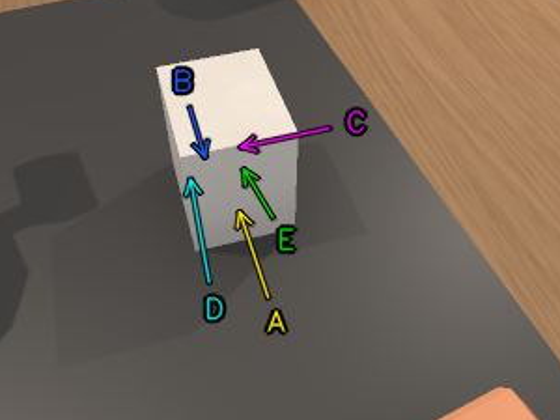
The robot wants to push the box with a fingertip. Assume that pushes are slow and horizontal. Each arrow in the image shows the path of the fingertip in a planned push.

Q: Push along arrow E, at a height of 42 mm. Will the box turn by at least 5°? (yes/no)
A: no

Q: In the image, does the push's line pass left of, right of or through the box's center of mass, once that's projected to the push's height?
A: Through it

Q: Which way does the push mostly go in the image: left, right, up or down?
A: up

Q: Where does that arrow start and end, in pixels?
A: From (273, 217) to (243, 169)
